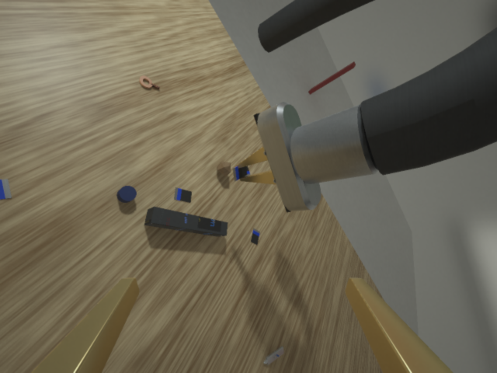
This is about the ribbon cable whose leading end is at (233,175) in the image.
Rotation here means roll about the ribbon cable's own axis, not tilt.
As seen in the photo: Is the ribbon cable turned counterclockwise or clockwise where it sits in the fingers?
Clockwise

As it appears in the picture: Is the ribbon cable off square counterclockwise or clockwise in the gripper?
Clockwise

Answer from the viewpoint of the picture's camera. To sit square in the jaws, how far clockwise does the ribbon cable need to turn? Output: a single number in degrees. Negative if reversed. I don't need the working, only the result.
-19
